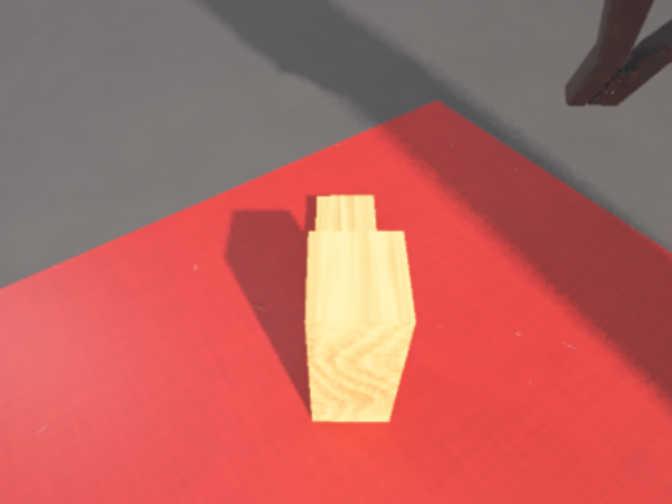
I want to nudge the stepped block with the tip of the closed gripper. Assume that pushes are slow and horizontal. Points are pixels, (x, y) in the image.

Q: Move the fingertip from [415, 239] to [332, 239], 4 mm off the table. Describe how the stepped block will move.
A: It slides, and turns counterclockwise by about 25° (seen from above).
